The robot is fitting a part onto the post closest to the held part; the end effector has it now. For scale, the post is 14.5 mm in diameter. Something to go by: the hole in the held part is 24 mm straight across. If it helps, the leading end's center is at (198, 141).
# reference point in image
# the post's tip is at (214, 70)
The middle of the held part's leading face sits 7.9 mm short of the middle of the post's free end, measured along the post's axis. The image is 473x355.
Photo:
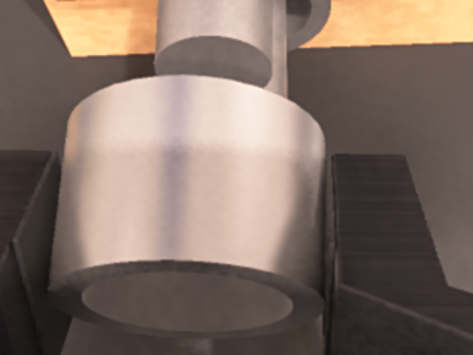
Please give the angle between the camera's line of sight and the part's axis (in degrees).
62.8

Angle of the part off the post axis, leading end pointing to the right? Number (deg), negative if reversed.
1.5

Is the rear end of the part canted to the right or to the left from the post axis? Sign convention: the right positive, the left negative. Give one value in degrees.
-1.5

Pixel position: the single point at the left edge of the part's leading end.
(69, 133)

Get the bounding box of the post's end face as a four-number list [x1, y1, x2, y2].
[154, 35, 272, 102]

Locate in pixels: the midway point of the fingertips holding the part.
(197, 222)

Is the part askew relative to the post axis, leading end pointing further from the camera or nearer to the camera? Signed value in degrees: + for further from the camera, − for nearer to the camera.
-1.7

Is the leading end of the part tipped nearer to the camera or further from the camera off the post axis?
Nearer

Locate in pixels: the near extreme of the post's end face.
(215, 35)

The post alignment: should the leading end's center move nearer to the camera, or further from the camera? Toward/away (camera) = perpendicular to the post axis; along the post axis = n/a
Nearer

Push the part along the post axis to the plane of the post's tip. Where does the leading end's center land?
(200, 87)

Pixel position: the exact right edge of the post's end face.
(272, 73)

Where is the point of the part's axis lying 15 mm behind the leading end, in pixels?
(191, 256)

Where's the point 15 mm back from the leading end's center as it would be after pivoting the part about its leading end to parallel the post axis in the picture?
(195, 254)

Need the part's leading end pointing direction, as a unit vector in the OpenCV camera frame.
[0.01, -0.94, 0.35]
